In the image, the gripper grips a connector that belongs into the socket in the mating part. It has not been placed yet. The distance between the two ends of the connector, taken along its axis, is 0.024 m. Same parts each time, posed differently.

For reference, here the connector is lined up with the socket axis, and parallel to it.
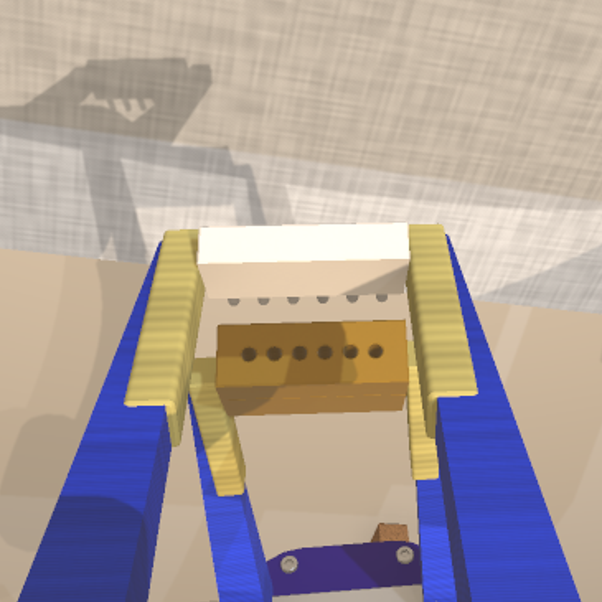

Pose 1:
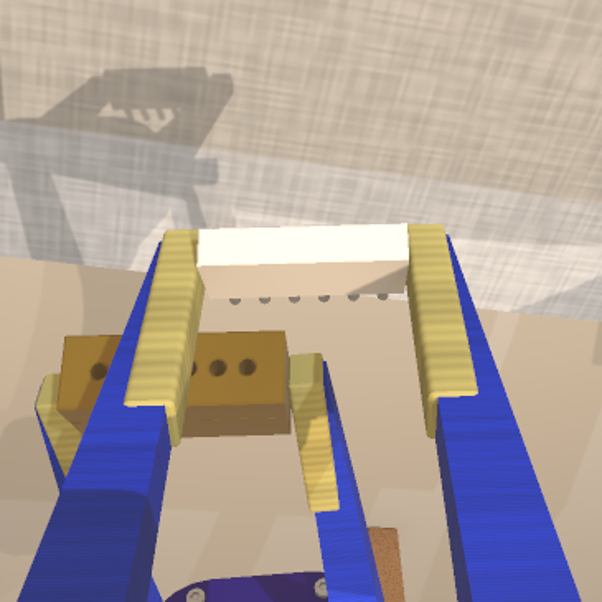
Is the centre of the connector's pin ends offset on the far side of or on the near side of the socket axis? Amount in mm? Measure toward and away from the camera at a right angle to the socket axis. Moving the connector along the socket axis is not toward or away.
Far side, 3.1 mm
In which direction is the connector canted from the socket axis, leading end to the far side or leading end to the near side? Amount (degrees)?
Far side, 1.1°
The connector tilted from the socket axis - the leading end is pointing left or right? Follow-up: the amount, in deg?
Right, 1.0°
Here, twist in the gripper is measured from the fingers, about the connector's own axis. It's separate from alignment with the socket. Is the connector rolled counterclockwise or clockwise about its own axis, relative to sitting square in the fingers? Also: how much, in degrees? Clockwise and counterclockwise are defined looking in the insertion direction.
0.0°
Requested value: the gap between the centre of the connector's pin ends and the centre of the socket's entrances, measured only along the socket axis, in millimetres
6.2 mm

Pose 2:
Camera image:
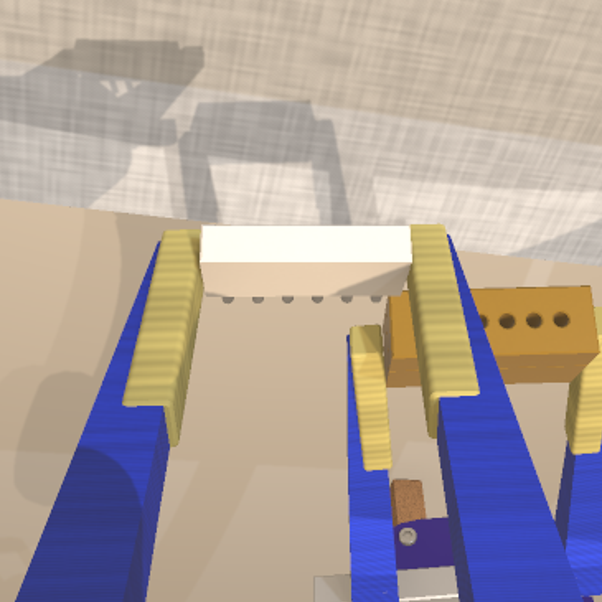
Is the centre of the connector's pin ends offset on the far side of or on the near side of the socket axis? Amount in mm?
Near side, 7.5 mm
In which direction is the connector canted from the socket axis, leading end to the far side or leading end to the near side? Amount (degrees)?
Near side, 2.7°
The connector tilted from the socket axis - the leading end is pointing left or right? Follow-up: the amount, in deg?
Left, 2.9°
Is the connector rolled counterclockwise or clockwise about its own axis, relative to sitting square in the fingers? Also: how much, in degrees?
Counterclockwise, 0.1°
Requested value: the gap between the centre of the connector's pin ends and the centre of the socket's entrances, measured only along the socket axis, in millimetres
12.5 mm

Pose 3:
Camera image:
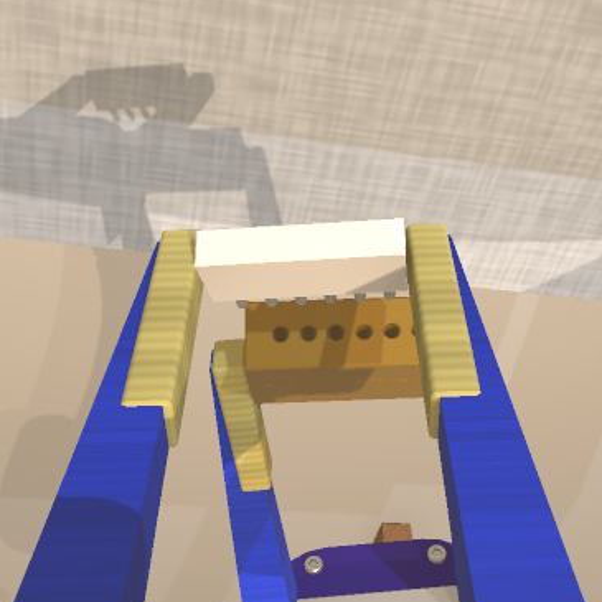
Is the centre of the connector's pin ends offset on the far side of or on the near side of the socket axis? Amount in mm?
Far side, 1.9 mm
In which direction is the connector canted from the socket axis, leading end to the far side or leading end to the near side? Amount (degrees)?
Near side, 0.5°
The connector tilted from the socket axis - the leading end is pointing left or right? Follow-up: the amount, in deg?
Right, 5.0°
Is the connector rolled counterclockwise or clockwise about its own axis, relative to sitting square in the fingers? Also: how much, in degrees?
0.0°
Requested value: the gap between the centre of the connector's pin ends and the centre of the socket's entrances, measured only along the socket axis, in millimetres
11.8 mm
